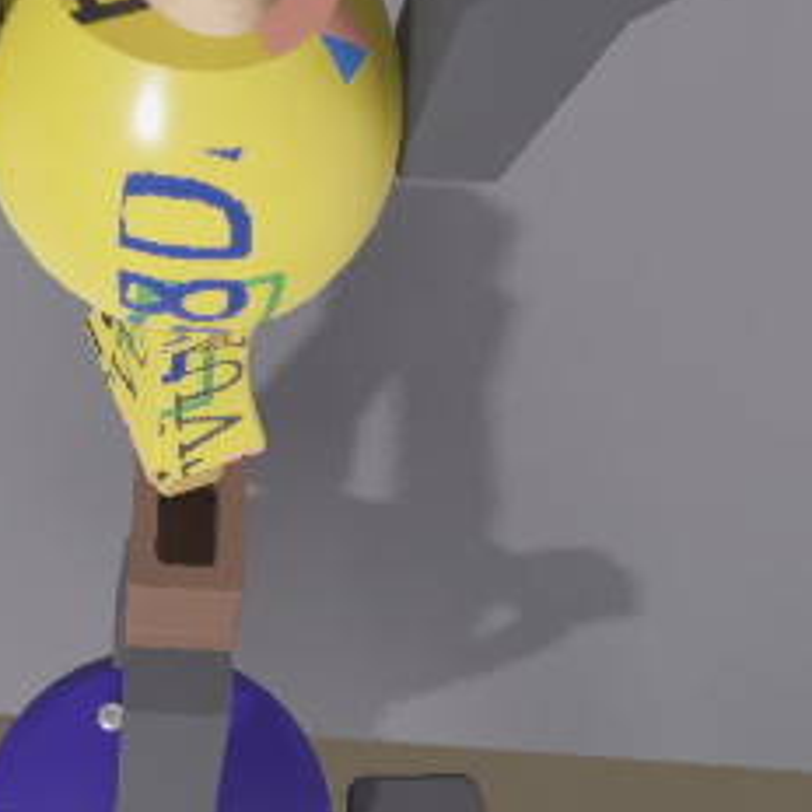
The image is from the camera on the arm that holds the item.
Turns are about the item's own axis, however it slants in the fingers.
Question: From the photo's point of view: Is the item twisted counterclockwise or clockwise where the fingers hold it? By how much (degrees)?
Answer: Counterclockwise, 23°
